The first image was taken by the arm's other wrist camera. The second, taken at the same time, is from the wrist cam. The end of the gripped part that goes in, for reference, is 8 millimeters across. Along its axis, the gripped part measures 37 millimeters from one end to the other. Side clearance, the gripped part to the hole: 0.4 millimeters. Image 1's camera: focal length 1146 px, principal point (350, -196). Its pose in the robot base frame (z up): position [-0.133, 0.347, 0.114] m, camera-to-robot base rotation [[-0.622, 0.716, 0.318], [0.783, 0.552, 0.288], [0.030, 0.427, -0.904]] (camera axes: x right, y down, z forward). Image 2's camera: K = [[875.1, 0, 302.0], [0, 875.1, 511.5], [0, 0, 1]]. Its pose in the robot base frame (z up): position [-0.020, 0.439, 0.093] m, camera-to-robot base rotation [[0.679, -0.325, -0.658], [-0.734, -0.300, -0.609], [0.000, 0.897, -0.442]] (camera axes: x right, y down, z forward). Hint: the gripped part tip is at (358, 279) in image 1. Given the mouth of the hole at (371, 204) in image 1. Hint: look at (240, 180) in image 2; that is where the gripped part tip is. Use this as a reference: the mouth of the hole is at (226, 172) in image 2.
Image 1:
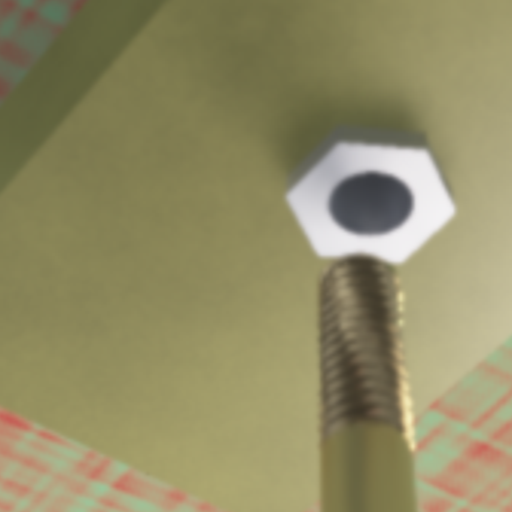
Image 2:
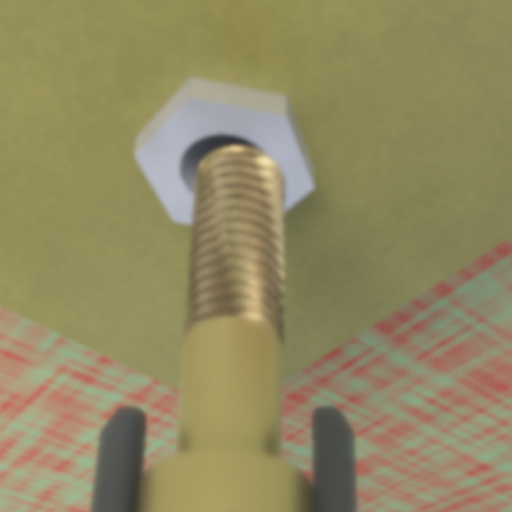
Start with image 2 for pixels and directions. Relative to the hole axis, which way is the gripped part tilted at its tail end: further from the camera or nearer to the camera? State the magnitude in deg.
0°

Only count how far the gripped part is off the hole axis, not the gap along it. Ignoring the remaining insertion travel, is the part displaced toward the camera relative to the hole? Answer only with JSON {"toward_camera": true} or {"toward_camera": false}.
{"toward_camera": true}
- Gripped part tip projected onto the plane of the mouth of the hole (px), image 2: (242, 136)
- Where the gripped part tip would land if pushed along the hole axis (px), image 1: (356, 236)
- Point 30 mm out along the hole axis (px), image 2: (211, 446)
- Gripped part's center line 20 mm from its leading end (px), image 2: (232, 368)
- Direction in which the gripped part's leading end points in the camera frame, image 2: [0.00, -0.90, 0.44]
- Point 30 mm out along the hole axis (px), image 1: (389, 496)
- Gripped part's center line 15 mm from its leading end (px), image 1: (365, 419)

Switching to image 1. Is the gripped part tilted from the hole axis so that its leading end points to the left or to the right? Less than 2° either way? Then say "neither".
neither
